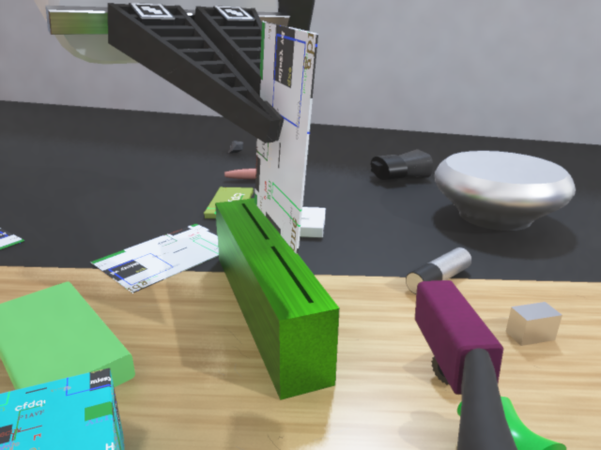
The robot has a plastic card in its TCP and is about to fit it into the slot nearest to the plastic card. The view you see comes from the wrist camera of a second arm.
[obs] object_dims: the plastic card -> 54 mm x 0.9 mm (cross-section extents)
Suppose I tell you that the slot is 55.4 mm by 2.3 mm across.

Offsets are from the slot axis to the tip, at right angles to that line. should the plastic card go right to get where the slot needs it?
yes
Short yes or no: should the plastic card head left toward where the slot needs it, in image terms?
No
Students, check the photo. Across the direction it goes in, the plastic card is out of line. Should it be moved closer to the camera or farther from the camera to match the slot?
Closer
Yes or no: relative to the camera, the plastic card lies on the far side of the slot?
Yes
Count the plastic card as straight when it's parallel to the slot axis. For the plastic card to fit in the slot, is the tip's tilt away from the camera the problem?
Yes
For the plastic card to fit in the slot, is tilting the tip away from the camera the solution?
No
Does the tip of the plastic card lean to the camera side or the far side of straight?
It leans to the far side, by 2°.
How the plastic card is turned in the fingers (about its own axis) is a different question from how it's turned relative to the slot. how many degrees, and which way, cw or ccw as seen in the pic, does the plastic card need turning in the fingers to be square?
13° ccw
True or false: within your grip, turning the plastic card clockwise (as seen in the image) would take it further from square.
True
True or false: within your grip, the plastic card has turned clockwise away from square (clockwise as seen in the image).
True
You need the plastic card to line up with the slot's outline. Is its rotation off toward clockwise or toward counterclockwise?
It's off toward counterclockwise.
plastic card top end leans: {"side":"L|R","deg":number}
{"side":"R","deg":4}
